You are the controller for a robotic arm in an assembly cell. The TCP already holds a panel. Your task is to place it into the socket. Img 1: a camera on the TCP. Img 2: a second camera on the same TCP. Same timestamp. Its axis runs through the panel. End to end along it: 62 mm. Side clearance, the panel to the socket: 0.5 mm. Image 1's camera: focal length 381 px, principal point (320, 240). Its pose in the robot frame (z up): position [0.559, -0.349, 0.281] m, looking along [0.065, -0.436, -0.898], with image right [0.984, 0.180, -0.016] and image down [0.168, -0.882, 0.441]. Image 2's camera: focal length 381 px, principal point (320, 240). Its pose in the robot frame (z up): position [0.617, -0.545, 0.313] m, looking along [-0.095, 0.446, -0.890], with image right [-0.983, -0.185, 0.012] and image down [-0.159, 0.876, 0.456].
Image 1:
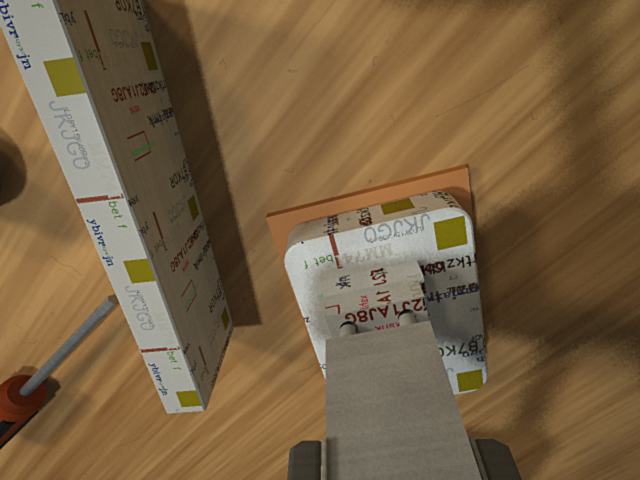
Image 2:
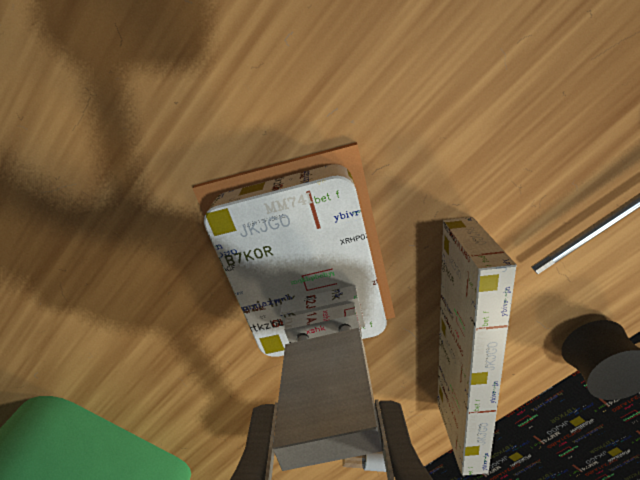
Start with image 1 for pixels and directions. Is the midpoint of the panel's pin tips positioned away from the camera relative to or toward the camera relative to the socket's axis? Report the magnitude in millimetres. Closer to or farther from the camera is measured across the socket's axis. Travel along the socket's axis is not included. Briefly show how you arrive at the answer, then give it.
Image 1: tip at (376, 323), socket at (377, 322)
Image 2: tip at (324, 334), socket at (323, 333)
Let g be the gap along the axis, d the offset away from image 1's camera, and s the offset to the right in image 1
s ≈ -0.4 mm
In image 1 it looks 0.2 mm out along the axis: 0.63 g + 0.78 d = 0.2
In image 2 it looks 0.4 mm out along the axis: 0.65 g - 0.74 d + 0.14 s = 0.4
Solving: g = 0.5 mm, d = -0.2 mm
Final answer: 0.2 mm toward
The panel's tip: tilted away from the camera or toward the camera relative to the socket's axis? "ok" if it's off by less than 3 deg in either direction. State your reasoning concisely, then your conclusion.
If it were straight, the panel would be seen about 39° from end-on
It's seen about 45° from end-on
Its back end leans 45 - 39 = 6° away from the camera, so its tip points toward the camera
Final answer: toward
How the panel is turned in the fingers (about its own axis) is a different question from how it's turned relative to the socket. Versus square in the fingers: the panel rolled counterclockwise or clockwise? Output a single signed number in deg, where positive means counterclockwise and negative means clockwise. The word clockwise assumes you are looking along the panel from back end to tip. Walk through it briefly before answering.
Across its tip, its midline runs from (340, 329) to (413, 316)
Square in the fingers, that would run from (339, 323) to (413, 322)
So it's rolled about 13° counterclockwise
Final answer: 13
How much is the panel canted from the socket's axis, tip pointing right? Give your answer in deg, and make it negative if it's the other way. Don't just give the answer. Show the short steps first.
Tip at (376, 323)
30 mm back along its center line: (389, 400)
If it were straight, that would be at (389, 393)
The difference has a component of 2.0 px left
At about 3.65 px/mm, that's 2.0 / 3.65 = 0.5 mm
Its back end leans asin(0.5 / 30) = 1° that way, so its tip points right
Final answer: 1
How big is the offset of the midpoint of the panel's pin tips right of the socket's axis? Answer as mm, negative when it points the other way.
-0.4
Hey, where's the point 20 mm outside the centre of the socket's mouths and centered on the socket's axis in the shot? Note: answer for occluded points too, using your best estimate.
(385, 364)
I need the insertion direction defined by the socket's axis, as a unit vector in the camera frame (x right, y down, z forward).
[0.02, -0.44, 0.90]
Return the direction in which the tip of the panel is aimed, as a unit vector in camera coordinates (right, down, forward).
[0.01, -0.53, 0.85]
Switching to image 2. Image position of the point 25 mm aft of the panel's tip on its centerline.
(325, 371)
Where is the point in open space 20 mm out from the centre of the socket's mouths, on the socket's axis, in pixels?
(324, 365)
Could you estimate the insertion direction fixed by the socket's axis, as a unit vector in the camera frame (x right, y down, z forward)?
[-0.01, -0.46, 0.89]
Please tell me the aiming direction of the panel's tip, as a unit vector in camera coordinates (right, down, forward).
[-0.01, -0.36, 0.93]
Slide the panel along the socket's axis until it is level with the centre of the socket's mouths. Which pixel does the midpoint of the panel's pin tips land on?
(324, 333)
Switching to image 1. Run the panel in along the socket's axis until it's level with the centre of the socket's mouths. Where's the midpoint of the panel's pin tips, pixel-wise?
(376, 322)
